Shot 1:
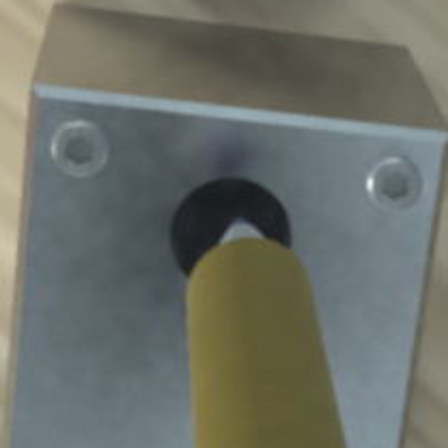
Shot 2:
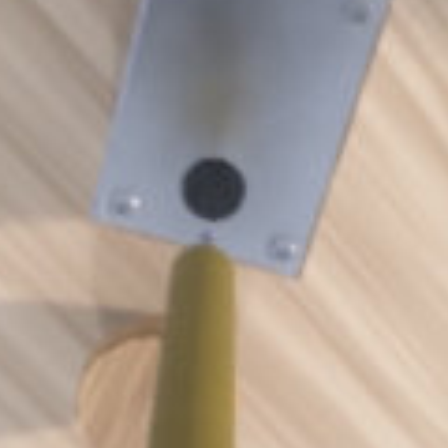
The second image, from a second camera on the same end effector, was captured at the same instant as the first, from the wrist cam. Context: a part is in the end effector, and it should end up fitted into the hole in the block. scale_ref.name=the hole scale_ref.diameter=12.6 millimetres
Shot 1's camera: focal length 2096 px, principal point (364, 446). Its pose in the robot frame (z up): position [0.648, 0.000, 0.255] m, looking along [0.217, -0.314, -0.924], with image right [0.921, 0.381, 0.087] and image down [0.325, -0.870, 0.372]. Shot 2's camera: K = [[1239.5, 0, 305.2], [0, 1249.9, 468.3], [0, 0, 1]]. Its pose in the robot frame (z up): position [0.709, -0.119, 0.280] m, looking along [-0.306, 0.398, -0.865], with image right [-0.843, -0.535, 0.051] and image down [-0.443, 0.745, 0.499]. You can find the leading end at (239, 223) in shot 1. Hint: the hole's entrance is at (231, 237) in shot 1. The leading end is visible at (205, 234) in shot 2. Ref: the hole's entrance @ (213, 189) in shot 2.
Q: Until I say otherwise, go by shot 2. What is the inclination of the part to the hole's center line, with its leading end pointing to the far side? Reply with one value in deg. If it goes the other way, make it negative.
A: 1
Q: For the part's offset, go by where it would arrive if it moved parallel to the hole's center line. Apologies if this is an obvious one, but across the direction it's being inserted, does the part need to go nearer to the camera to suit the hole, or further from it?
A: nearer
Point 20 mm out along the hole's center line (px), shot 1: (237, 296)
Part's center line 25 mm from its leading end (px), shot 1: (251, 308)
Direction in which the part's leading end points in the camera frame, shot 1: [-0.09, -0.39, 0.92]
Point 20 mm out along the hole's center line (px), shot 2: (212, 224)
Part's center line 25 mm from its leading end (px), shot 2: (202, 281)
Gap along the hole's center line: 11.9 mm
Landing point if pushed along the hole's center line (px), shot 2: (206, 213)
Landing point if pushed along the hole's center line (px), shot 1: (235, 191)
